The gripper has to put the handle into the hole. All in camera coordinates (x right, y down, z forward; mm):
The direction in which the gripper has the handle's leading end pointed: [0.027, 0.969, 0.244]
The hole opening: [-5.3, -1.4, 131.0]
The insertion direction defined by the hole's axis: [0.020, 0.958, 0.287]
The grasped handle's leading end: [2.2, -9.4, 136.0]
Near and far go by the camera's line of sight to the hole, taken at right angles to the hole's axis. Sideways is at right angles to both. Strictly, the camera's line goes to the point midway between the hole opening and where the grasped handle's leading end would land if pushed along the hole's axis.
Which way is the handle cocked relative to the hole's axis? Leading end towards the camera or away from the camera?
Towards

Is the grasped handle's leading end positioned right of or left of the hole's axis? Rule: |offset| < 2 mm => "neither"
Right

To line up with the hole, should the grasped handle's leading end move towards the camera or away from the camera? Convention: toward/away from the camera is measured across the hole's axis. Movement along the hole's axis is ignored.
Towards

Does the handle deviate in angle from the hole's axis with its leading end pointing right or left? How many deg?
0 deg
